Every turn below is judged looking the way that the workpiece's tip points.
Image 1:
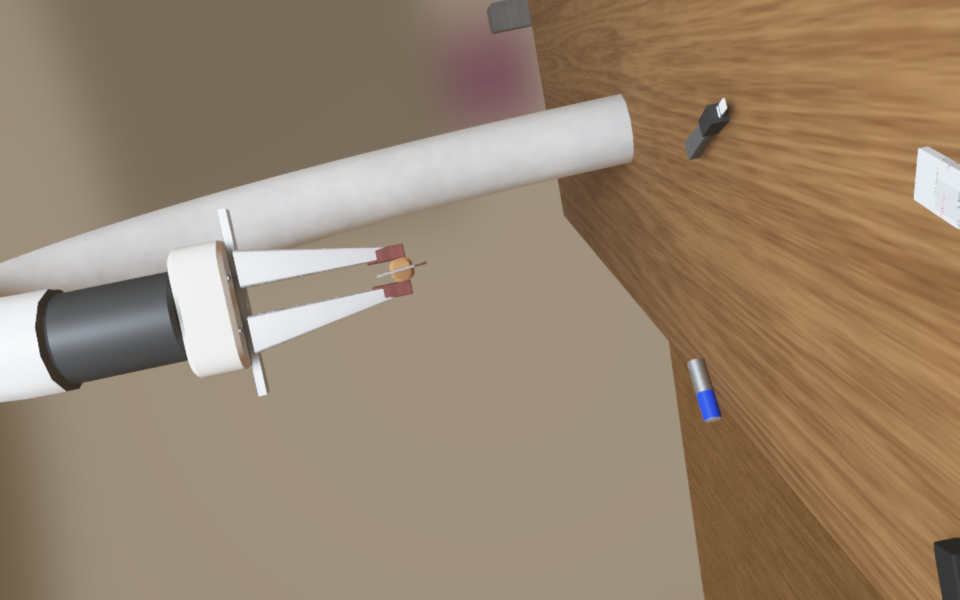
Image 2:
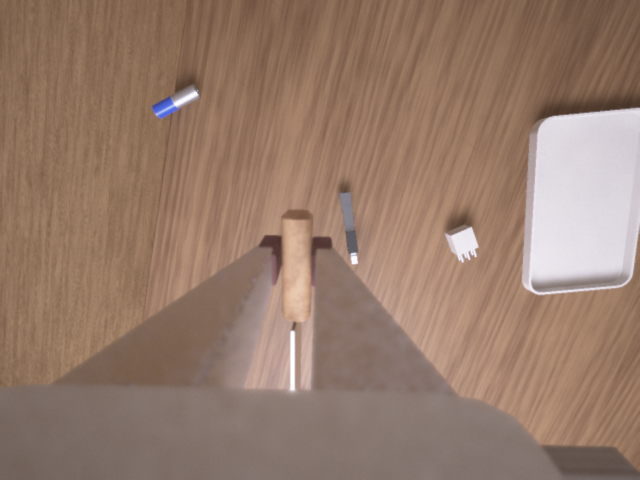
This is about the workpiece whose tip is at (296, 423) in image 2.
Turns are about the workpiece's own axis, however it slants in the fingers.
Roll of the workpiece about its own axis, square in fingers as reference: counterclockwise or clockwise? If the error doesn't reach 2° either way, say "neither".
clockwise

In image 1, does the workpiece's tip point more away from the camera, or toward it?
toward

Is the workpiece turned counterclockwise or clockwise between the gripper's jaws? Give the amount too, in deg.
5° clockwise
